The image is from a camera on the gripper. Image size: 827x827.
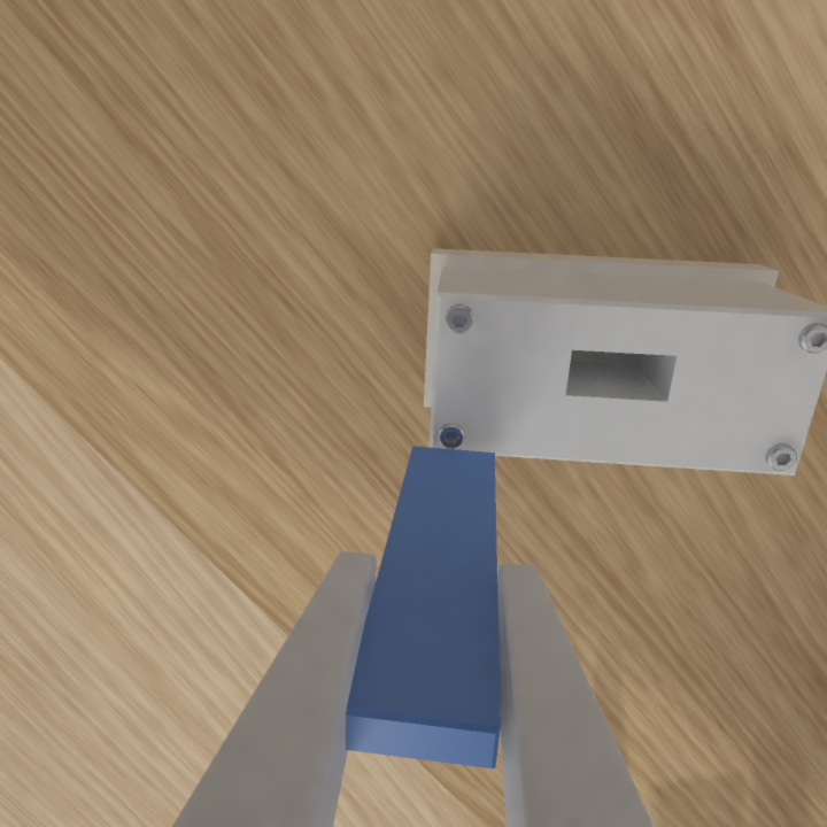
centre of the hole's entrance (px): [620, 376]
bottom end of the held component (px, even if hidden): [452, 461]
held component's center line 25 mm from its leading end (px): [446, 514]
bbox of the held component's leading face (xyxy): [414, 447, 492, 475]
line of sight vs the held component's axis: 26 degrees
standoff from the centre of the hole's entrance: 5.0 mm
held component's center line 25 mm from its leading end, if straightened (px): [451, 514]
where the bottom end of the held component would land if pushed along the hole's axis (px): [452, 452]
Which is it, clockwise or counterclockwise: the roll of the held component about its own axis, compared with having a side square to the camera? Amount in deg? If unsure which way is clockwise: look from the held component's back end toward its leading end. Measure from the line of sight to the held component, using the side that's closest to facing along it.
3 degrees counterclockwise
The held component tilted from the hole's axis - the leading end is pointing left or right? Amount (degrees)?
2 degrees right
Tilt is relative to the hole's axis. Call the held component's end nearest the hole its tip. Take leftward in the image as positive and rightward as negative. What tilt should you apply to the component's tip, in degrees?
2°
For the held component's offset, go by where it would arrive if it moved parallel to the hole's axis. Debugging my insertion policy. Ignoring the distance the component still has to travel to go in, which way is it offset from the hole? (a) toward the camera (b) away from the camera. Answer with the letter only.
b
